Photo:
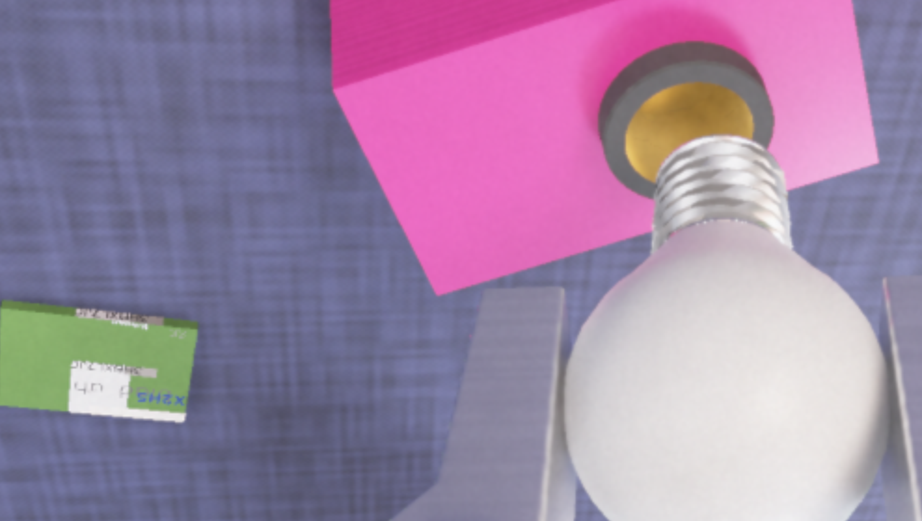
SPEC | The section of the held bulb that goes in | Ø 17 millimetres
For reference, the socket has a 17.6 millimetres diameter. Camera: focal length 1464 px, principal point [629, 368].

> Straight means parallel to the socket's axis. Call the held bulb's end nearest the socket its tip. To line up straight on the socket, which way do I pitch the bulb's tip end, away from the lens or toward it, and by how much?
Toward the lens, 3°
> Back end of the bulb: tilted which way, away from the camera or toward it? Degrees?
Toward the camera, 3°
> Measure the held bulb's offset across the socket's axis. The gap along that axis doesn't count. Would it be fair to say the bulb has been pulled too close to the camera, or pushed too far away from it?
pulled
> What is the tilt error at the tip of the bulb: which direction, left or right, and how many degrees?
Right, 10°
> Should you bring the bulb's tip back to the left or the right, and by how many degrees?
The left, 10°
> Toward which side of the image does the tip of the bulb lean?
Right
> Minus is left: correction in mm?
-2 mm
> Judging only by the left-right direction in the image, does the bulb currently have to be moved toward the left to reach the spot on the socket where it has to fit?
Yes
